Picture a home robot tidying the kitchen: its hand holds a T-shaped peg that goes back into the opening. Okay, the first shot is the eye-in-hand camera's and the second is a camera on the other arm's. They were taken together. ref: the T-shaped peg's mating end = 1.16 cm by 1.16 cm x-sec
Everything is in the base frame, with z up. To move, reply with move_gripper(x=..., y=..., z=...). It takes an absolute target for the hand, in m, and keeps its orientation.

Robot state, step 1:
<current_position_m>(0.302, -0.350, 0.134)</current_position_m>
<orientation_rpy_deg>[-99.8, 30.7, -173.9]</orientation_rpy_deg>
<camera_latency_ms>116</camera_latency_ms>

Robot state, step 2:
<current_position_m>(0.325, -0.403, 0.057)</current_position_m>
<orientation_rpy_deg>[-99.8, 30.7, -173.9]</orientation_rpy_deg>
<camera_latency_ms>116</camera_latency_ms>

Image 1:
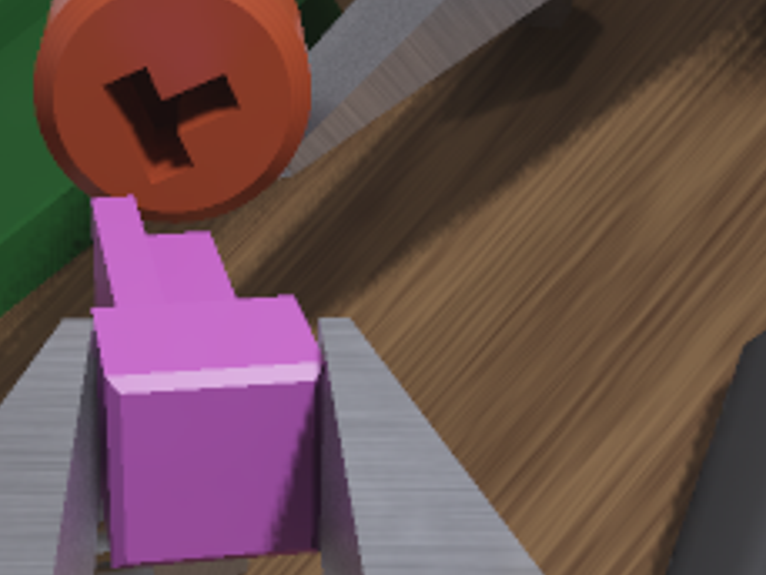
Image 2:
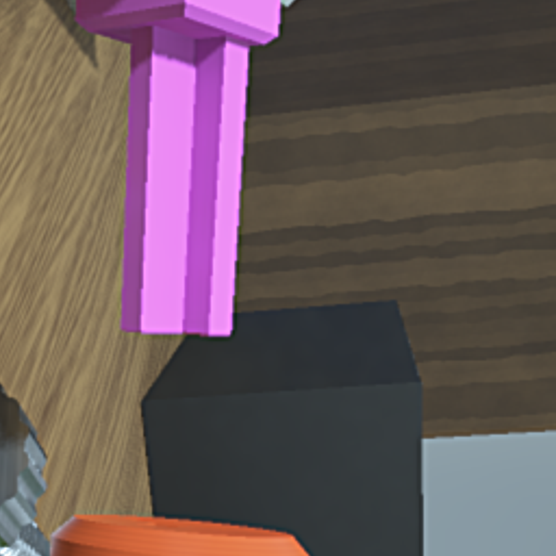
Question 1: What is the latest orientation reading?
[-99.8, 30.7, -173.9]

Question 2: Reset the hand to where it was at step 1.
move_gripper(x=0.302, y=-0.350, z=0.134)
